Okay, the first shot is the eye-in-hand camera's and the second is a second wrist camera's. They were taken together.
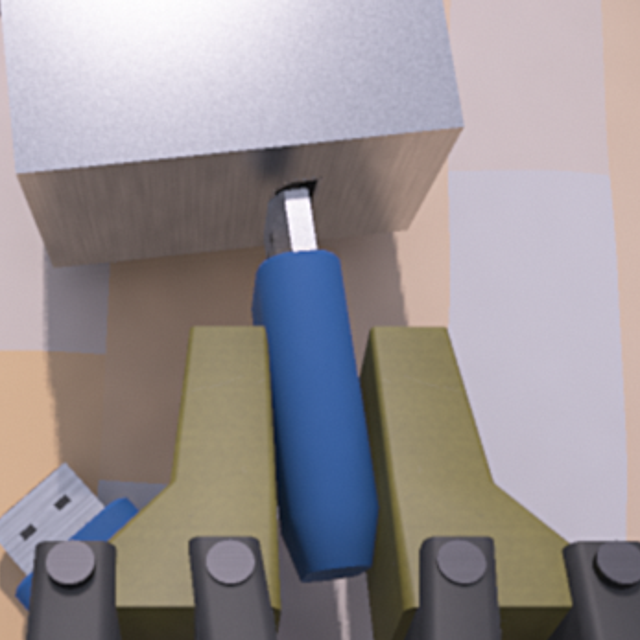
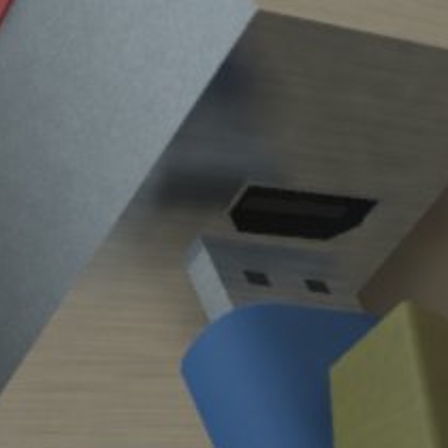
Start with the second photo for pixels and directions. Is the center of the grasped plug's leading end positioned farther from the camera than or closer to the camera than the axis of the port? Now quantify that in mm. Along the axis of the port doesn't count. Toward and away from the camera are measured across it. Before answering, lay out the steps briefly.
The second photo: leading end at [252, 261], port at [299, 214]
The first photo: leading end at [283, 216], port at [291, 205]
Let g be the gap along the axis, d the offset away from the second photo's camera, and s the offset to the right in the second photo
s ≈ -5.1 mm
In the second photo it looks 1.3 mm out along the axis: 0.84 g + 0.54 d + 0.01 s = 1.3
In the first photo it looks -1.2 mm across the axis (right is positive): -0.72 d + 0.7 s = -1.2
Solving: g = 3.7 mm, d = -3.3 mm
=> 3.3 mm closer
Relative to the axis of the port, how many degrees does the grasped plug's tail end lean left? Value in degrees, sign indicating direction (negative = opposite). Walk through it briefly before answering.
Leading end at [252, 261]
10 mm back along its center line: [299, 357]
If it were straight, that would be at [305, 357]
The difference has a component of 5.2 px left
At about 12.95 px/mm, that's 5.2 / 12.95 = 0.4 mm
Its tail end leans asin(0.4 / 10) = 2° that way, so its leading end points right
=> 2
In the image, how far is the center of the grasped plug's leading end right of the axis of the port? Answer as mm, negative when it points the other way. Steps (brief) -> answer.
Leading end at [252, 261], port at [299, 214]
Gap along the axis ≈ 3.7 mm
Pushed straight in, it lands at [234, 227]
Its miss has a component of 63.2 px left
Scale that way ≈ 12.32 px/mm
Offset = 63.2 / 12.32 = 5.1 mm
=> -5.1
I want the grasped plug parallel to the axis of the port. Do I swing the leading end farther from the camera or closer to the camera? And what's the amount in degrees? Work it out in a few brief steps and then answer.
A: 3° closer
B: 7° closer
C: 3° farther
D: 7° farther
If it were straight, the grasped plug would be seen about 58° from end-on
It's seen about 55° from end-on
Its tail end leans 58 - 55 = 3° closer to the camera, so its leading end points farther from the camera
=> A
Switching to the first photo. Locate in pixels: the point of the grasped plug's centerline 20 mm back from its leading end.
[305, 368]
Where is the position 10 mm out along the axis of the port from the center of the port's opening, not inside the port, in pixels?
[301, 277]
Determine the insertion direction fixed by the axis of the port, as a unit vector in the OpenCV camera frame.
[-0.11, -0.98, 0.17]
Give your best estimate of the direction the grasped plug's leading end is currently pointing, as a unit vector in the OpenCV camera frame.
[-0.11, -0.97, 0.24]
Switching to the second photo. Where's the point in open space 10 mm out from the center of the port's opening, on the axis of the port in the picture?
[351, 306]
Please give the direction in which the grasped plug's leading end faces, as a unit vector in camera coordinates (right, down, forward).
[-0.34, -0.83, 0.44]
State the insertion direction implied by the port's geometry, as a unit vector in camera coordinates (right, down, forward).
[-0.40, -0.82, 0.40]
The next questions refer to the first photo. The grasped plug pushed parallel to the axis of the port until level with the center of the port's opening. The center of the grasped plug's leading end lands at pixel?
[279, 188]
